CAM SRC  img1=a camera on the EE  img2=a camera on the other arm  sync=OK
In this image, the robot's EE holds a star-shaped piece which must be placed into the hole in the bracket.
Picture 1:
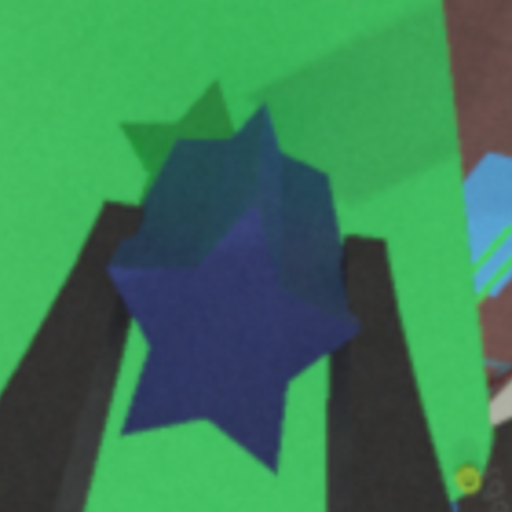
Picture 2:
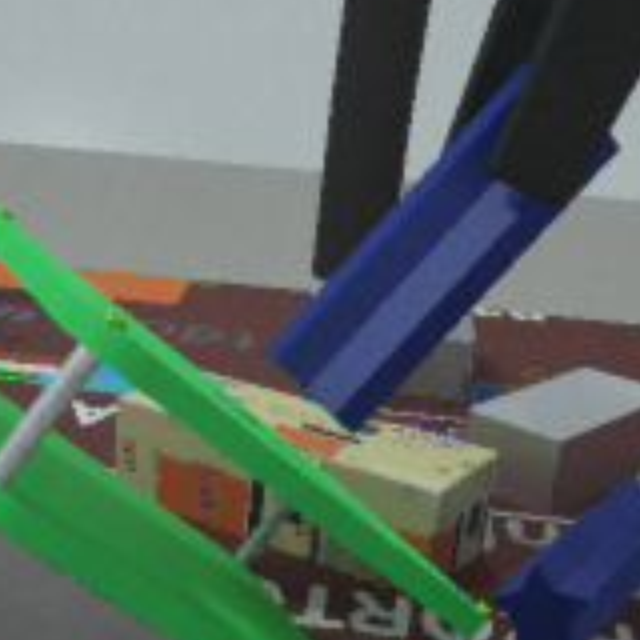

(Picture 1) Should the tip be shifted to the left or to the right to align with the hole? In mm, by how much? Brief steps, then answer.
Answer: Tip at (247, 181), hole at (198, 169)
Gap along the axis ≈ 12.4 mm
Pushed straight in, it lands at (250, 163)
Its miss has a component of 51.9 px to the right
Scale that way ≈ 5.36 px/mm
Offset = 51.9 / 5.36 = 9.7 mm
Final answer: 9.7 mm left
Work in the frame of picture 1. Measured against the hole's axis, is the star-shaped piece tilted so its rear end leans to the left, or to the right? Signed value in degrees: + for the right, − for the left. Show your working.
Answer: Tip at (247, 181)
50 mm back along its center line: (235, 260)
If it were straight, that would be at (229, 285)
The difference has a component of 6.1 px to the right
At about 7.61 px/mm, that's 6.1 / 7.61 = 0.8 mm
Its rear end leans asin(0.8 / 50) = 1° that way, so its tip points to the left
Final answer: 1
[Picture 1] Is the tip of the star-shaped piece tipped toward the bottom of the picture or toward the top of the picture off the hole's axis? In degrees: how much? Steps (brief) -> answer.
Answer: Tip at (247, 181)
50 mm back along its center line: (235, 260)
If it were straight, that would be at (229, 285)
The difference has a component of 24.7 px toward the top of the picture
At about 7.78 px/mm, that's 24.7 / 7.78 = 3.2 mm
Its rear end leans asin(3.2 / 50) = 4° that way, so its tip points toward the bottom of the picture
Final answer: 4° down
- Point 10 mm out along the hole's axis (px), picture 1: (193, 184)
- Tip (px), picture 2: (307, 392)
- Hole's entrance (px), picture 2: (253, 421)
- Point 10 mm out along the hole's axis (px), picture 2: (281, 386)
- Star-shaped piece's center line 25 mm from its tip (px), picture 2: (387, 304)
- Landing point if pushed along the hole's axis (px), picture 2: (270, 437)
